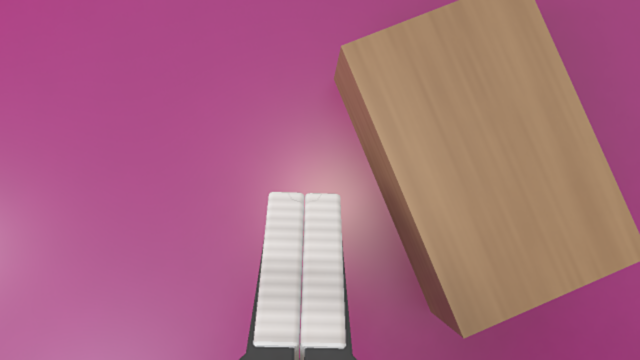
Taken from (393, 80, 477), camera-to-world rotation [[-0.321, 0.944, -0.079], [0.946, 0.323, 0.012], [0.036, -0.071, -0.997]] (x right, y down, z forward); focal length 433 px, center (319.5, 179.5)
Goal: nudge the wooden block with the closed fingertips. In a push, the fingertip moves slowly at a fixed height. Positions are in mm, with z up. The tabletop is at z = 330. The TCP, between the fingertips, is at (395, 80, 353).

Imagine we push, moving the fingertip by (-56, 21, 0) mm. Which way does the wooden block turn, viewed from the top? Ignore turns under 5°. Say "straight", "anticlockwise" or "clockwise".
clockwise

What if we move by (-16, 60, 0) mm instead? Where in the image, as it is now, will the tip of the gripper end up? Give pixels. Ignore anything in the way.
(518, 229)

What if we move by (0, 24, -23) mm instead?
(371, 238)
